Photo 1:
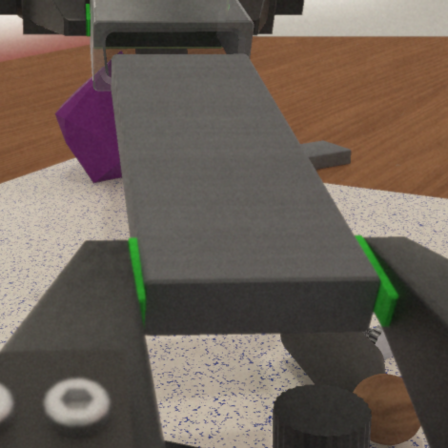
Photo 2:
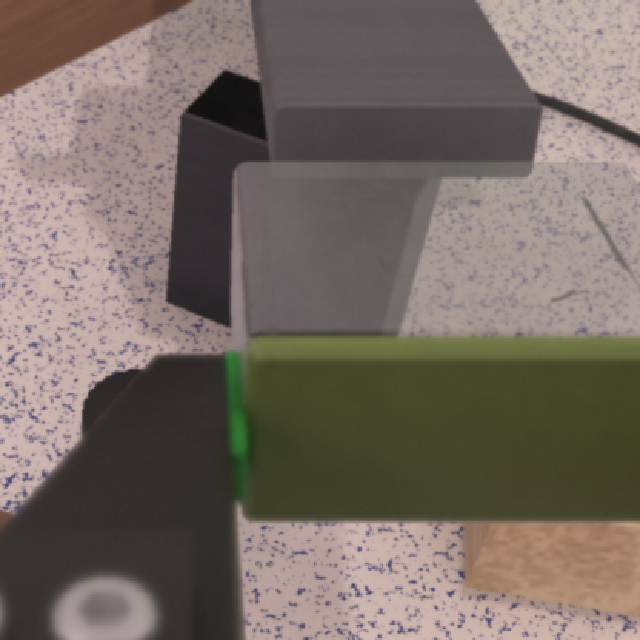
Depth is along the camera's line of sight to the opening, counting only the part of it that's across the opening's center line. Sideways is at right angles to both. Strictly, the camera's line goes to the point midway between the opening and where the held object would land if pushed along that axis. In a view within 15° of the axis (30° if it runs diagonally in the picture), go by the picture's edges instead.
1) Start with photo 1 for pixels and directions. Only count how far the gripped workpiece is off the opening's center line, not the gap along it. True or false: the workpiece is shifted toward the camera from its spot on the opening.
True
